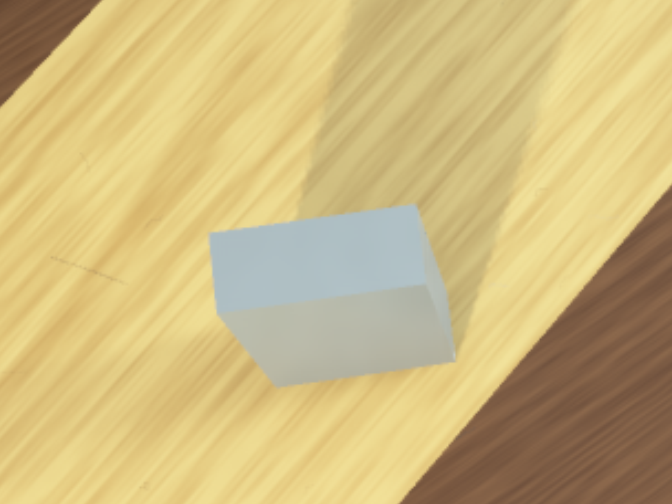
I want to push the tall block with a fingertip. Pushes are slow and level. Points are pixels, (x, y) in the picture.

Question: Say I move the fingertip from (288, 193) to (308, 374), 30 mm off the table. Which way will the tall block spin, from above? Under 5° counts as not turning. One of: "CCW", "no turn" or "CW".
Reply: CCW

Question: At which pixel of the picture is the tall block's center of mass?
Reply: (341, 302)

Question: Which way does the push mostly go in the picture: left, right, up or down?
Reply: down
